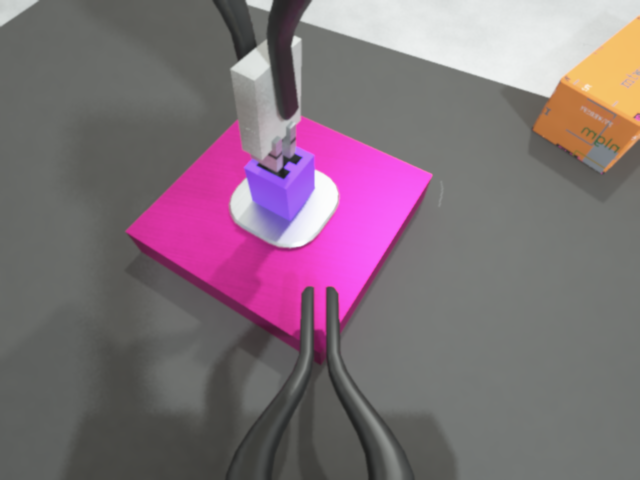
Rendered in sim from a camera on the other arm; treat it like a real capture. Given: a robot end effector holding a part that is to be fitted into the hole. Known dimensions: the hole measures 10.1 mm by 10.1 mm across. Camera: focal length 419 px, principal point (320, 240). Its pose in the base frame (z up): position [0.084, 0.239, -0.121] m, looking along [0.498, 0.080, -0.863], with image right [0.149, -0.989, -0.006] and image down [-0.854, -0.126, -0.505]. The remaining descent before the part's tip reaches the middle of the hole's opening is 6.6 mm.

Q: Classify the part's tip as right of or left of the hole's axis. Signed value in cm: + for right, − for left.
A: -0.15
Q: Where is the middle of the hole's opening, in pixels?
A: (279, 161)
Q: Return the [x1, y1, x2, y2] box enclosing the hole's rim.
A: [257, 144, 301, 179]
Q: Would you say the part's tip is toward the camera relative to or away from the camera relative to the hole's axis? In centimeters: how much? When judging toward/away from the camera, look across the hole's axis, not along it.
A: 0.36 cm toward
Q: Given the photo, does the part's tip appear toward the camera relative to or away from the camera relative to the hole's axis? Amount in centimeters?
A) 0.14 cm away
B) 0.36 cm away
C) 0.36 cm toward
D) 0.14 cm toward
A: C
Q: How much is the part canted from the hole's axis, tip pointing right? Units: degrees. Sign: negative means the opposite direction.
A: -3
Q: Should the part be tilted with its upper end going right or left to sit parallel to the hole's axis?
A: Left
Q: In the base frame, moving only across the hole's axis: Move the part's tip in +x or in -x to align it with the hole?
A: +x
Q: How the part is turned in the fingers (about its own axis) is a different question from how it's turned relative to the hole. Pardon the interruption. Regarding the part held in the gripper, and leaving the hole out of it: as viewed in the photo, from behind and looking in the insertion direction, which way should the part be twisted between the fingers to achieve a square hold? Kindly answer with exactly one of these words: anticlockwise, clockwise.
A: clockwise
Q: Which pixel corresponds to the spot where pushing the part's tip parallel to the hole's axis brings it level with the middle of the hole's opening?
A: (275, 171)
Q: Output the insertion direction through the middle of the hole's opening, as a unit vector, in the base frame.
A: [0.00, 0.00, -1.00]
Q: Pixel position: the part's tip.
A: (273, 155)
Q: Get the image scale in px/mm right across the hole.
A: 3.4
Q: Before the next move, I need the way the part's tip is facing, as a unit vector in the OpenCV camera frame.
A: [-0.05, 0.52, 0.86]
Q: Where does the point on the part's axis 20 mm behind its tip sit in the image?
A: (270, 97)
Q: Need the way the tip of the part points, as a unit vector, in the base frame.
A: [-0.02, 0.06, -1.00]
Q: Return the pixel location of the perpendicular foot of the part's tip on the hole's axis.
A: (277, 145)
